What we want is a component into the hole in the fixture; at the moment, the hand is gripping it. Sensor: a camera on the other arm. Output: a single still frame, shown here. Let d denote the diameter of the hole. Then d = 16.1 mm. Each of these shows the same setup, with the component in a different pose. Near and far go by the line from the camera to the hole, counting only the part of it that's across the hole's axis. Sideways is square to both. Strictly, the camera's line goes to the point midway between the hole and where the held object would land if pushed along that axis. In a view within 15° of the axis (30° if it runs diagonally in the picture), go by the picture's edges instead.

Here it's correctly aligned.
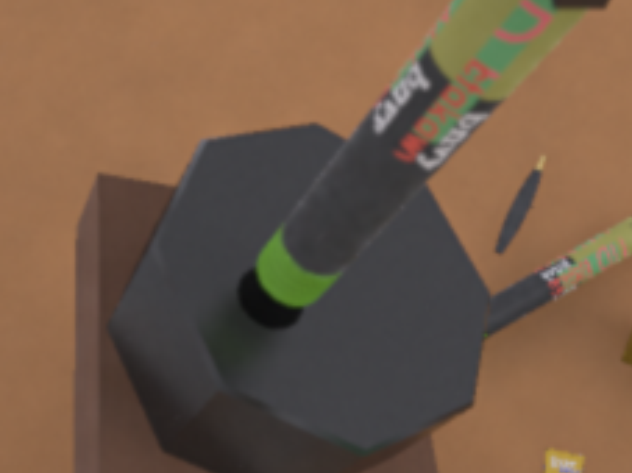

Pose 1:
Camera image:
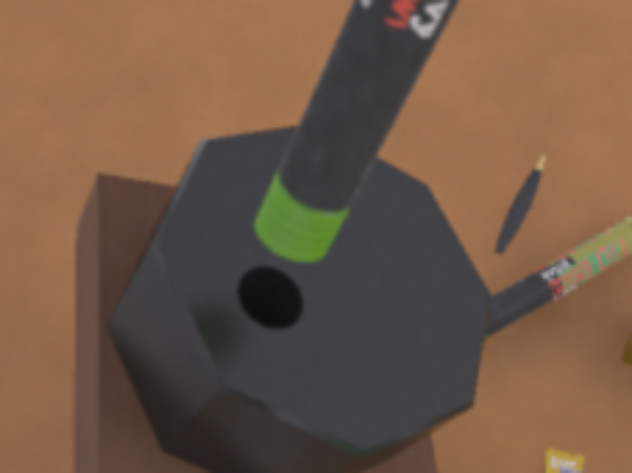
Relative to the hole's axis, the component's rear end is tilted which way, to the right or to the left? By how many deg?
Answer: 10° left
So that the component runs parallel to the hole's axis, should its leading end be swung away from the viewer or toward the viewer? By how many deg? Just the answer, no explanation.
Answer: 13° away
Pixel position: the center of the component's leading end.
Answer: (289, 238)

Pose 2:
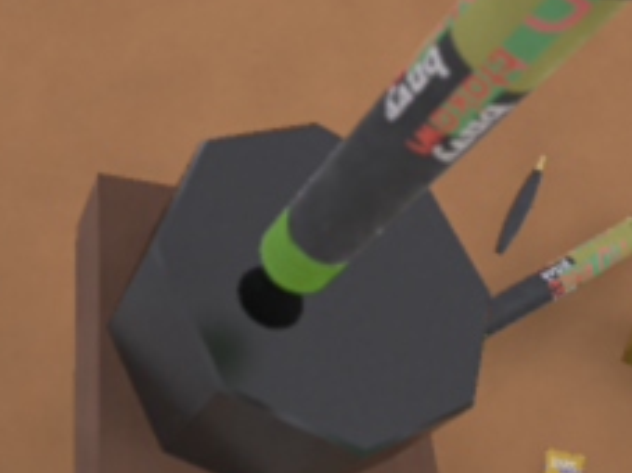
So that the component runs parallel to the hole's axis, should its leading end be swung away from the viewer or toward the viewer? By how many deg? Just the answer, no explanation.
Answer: 4° toward
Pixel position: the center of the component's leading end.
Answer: (294, 259)

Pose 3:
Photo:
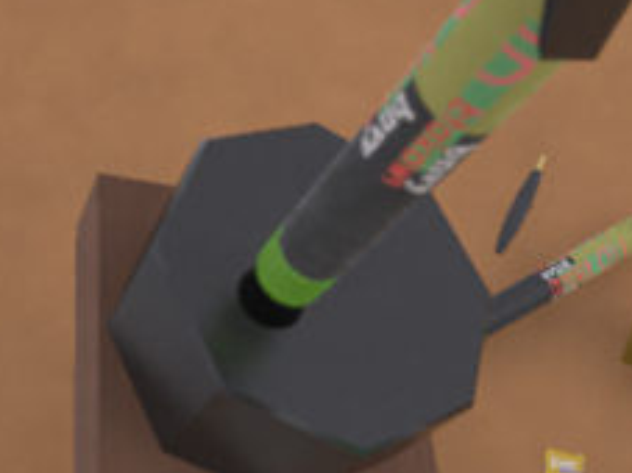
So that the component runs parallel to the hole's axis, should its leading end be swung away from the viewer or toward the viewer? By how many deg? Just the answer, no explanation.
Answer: 7° toward
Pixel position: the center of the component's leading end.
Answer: (289, 273)
